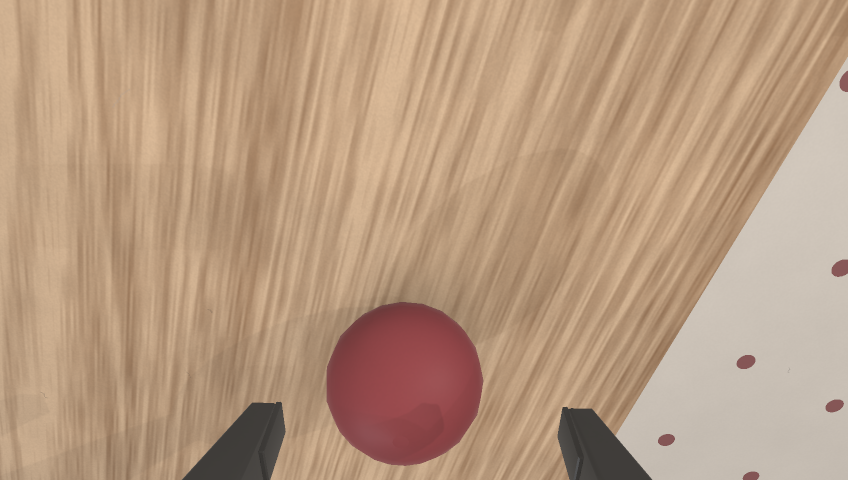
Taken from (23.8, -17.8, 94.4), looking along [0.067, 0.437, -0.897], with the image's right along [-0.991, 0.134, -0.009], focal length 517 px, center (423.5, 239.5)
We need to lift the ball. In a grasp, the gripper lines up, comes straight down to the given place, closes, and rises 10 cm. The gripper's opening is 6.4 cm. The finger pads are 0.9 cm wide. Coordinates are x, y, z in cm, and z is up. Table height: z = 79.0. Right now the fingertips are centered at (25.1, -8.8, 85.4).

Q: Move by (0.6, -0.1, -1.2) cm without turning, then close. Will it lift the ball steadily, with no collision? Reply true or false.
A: false
